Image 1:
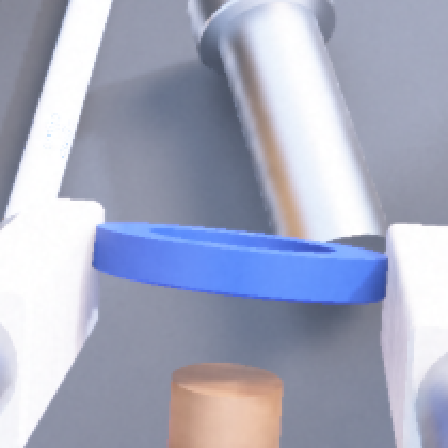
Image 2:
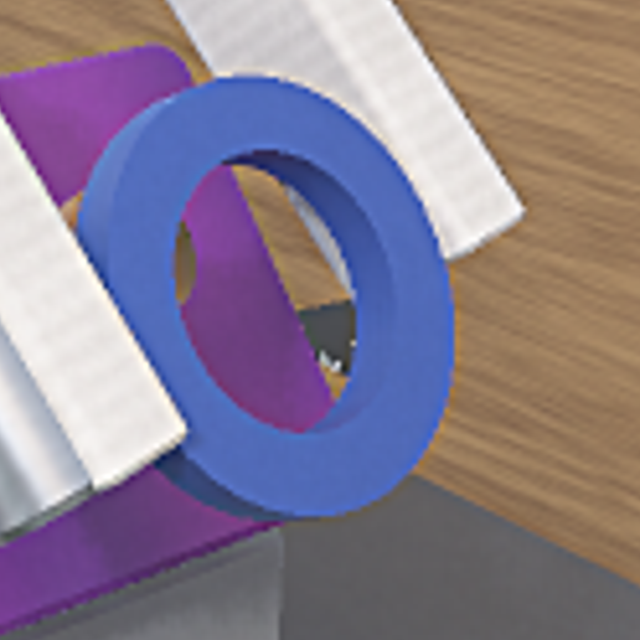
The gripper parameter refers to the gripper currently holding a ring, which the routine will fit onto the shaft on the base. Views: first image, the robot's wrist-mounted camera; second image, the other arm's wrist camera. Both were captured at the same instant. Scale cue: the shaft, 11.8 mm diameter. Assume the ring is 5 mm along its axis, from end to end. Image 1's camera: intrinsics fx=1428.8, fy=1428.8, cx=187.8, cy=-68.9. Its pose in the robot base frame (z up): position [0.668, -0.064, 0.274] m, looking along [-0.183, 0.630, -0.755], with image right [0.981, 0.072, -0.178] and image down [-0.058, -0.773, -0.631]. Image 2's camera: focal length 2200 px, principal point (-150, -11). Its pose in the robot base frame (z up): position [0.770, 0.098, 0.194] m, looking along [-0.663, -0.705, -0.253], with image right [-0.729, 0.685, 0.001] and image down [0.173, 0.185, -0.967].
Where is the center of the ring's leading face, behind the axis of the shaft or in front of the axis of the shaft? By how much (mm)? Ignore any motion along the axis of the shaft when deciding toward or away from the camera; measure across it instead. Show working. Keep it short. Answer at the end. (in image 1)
Image 1: leading end at (237, 281), shaft at (227, 379)
Image 2: leading end at (248, 300), shaft at (134, 246)
Let g be the gap along the axis, d the offset away from image 1's camera, and s the offset to the right in image 1
s ≈ 0.6 mm
In image 1 it looks 10.4 mm out along the axis: 0.96 g + 0.29 d = 10.4
In image 2 it looks 7.8 mm across the axis (down is positive): 1.0 d + 0.01 s = 7.8
Solving: g = 8.5 mm, d = 7.8 mm
Answer: behind, 7.8 mm
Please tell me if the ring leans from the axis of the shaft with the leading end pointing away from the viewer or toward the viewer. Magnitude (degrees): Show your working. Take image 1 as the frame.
If it were straight, the ring would be seen about 77° from end-on
It's seen about 85° from end-on
Its tail end leans 85 - 77 = 8° away from the viewer, so its leading end points toward the viewer
Answer: toward, 8°
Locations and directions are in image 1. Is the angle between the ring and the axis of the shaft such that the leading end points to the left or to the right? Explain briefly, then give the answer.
Leading end at (237, 281)
10 mm back along its center line: (246, 190)
If it were straight, that would be at (242, 191)
The difference has a component of 4.0 px to the right
At about 8.98 px/mm, that's 4.0 / 8.98 = 0.4 mm
Its tail end leans asin(0.4 / 10) = 2° that way, so its leading end points to the left
Answer: left
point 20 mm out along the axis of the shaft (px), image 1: (237, 189)
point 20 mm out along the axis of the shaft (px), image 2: (288, 151)
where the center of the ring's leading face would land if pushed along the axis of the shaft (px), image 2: (184, 335)
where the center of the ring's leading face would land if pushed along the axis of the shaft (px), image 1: (233, 358)
